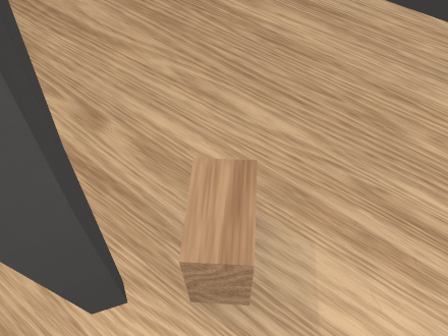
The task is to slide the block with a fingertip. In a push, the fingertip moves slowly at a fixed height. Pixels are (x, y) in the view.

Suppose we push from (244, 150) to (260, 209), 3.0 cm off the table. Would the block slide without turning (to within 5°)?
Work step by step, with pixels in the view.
In the view, it goes mostly down.
The center of mass is at (222, 234). Projected to the push's height, it's at (222, 228).
The push's line passes right of the center of mass.
Pushing down, right of the center of mass, turns it clockwise.
Answer: No
